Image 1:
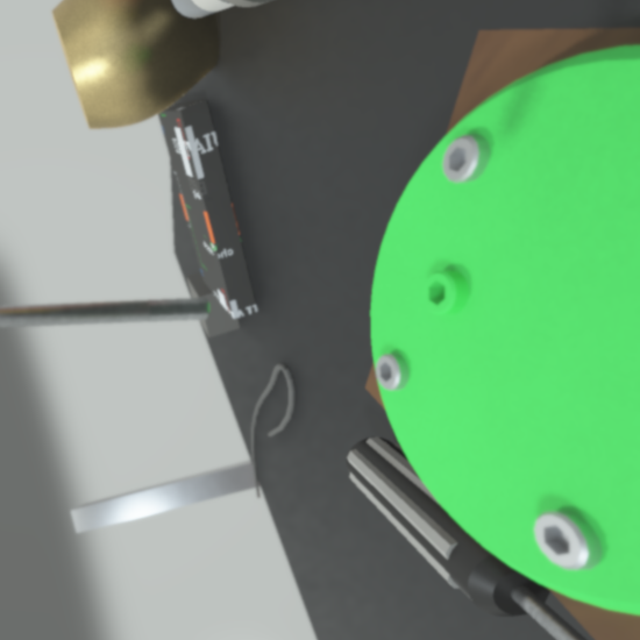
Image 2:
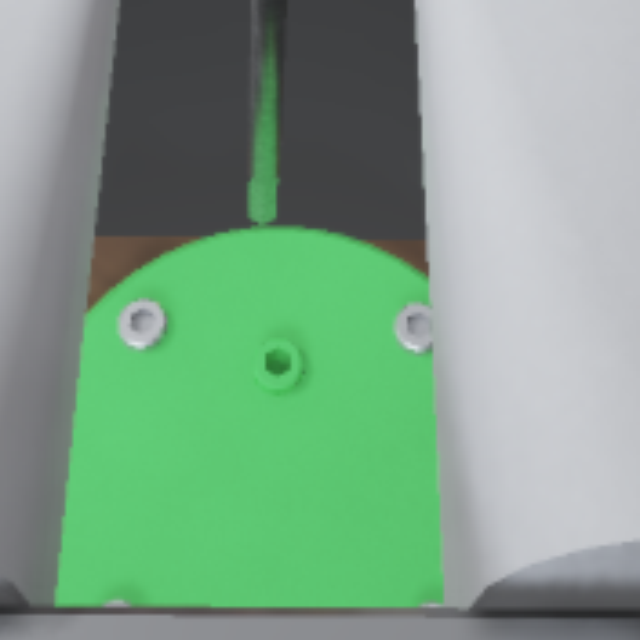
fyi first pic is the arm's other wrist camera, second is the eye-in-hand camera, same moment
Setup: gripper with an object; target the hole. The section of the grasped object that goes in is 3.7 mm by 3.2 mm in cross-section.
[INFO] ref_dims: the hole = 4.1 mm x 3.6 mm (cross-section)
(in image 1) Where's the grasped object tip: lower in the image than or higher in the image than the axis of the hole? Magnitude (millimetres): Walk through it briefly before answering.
Tip at (206, 308), hole at (436, 292)
Gap along the axis ≈ 35.5 mm
Pushed straight in, it lands at (420, 299)
Its miss has a component of 6.4 px toward the bottom of the picture
Scale that way ≈ 6.12 px/mm
Offset = 6.4 / 6.12 = 1.0 mm
=> 1.0 mm lower

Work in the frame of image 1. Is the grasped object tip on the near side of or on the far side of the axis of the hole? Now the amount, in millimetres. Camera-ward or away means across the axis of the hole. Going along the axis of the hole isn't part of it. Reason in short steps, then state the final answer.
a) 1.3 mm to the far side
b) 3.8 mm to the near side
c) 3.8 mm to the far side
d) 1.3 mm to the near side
Image 1: tip at (206, 308), hole at (436, 292)
Image 2: tip at (262, 212), hole at (277, 361)
Let g be the gap along the axis, d the offset away from image 1's camera, and s the offset downward in image 1
s ≈ 1.0 mm
In image 1 it looks 30.9 mm out along the axis: 0.81 g + 0.59 d = 30.9
In image 2 it looks 16.4 mm out along the axis: 0.39 g + 0.8 d - 0.45 s = 16.4
Solving: g = 35.4 mm, d = 3.8 mm
=> c
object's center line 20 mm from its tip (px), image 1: (88, 313)
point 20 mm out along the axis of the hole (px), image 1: (310, 298)
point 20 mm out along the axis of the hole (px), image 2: (281, 294)
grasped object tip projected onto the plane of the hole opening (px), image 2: (258, 340)
